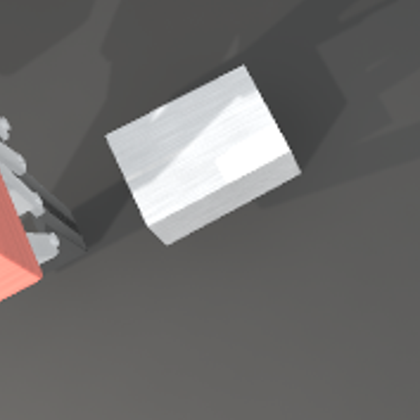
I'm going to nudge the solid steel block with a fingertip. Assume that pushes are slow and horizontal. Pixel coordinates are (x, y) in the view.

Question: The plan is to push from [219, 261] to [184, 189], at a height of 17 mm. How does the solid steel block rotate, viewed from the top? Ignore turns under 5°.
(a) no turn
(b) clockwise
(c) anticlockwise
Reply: b
